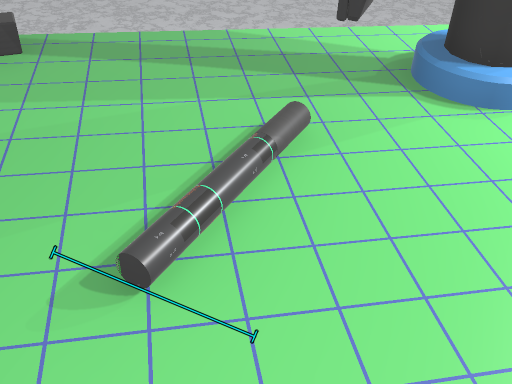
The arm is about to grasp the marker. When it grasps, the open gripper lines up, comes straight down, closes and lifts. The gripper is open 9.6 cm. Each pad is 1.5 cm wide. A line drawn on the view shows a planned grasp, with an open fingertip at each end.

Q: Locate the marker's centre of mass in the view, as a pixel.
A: (232, 176)
